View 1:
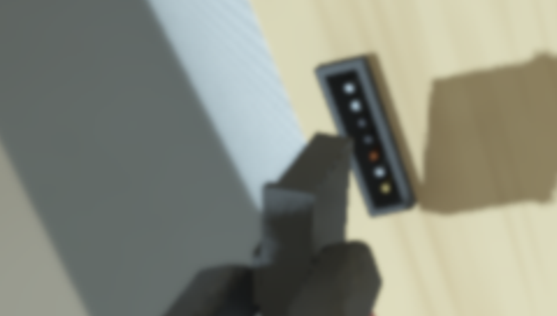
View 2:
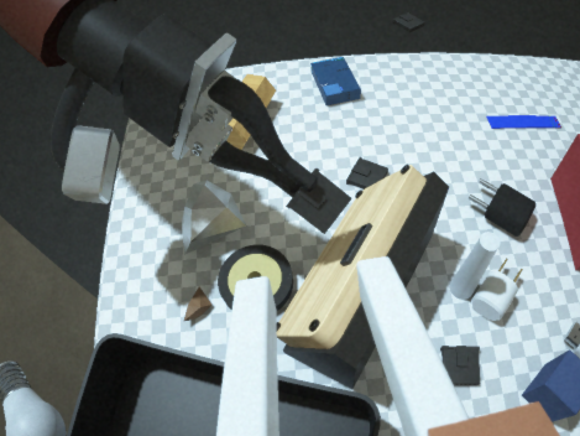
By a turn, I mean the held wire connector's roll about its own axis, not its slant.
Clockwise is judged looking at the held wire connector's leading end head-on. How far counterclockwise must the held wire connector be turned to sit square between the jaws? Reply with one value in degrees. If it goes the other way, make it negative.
-21.8
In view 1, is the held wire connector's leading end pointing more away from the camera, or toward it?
away
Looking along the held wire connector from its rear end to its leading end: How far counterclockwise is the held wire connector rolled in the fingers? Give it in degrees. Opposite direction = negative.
-21.8
